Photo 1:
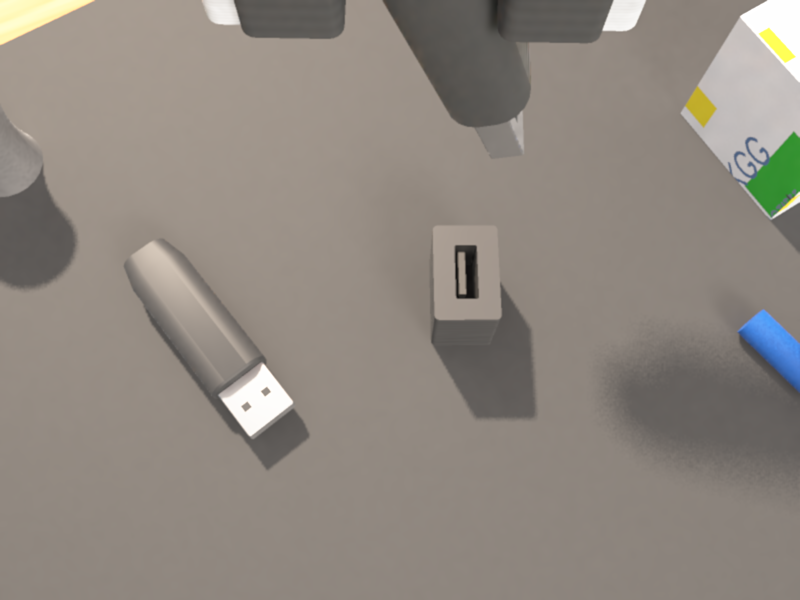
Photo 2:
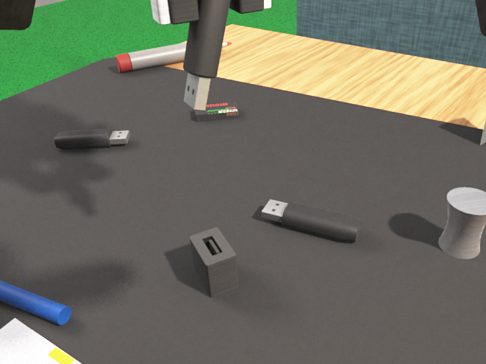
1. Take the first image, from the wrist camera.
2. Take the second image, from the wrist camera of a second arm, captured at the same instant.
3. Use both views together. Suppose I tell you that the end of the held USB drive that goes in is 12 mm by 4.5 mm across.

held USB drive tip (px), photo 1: (506, 116)
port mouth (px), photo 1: (466, 271)
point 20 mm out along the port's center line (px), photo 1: (475, 234)
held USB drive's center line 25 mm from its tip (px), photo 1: (461, 14)
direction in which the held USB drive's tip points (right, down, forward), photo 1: [0.31, 0.21, 0.93]
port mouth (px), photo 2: (212, 245)
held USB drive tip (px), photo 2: (194, 106)
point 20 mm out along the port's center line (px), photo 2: (208, 209)
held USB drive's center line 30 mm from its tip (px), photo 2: (208, 21)
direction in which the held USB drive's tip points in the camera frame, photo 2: [-0.20, 0.91, 0.35]
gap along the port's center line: 66 mm
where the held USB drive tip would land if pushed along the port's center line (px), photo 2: (210, 241)
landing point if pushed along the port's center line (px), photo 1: (466, 284)

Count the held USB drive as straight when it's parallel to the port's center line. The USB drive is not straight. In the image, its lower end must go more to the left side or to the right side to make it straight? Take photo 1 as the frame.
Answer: left

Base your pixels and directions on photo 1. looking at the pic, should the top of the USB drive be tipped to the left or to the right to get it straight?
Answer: right

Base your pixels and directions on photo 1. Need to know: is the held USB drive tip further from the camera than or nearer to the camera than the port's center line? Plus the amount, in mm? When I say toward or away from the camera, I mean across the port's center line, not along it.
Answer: nearer, 3 mm

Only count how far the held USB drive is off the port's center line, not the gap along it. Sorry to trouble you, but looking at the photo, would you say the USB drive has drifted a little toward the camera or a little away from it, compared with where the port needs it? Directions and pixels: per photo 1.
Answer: toward

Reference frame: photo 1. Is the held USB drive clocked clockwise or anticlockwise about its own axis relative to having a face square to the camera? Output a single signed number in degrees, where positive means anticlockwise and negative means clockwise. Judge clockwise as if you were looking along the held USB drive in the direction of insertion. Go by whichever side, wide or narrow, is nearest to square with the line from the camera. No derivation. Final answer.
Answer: -20

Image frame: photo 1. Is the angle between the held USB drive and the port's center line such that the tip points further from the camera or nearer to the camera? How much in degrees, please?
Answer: further, 10°

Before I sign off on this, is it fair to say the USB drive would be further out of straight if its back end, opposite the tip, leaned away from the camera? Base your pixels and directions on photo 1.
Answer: No

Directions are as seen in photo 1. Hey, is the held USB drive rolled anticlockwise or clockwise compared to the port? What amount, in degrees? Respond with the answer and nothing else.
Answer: clockwise, 2°
